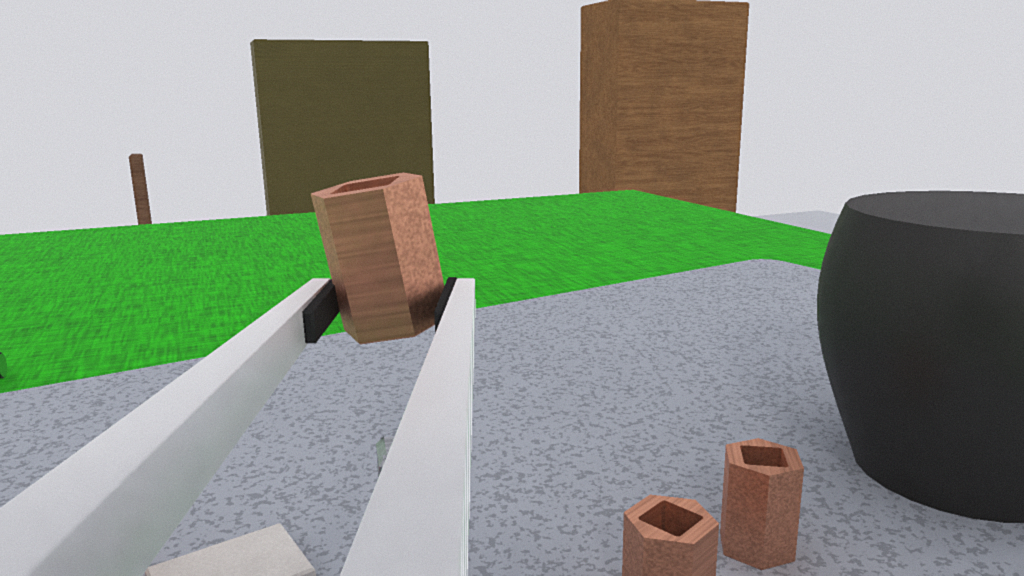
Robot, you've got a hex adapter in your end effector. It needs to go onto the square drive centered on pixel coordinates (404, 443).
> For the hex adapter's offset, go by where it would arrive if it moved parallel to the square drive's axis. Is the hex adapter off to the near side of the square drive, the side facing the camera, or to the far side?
far

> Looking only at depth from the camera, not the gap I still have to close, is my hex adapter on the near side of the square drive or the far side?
It's on the far side.

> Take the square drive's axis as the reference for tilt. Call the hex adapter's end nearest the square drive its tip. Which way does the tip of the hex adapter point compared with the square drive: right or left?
Right

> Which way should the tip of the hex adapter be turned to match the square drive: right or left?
Left

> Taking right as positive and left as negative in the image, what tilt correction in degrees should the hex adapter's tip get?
-9.0°
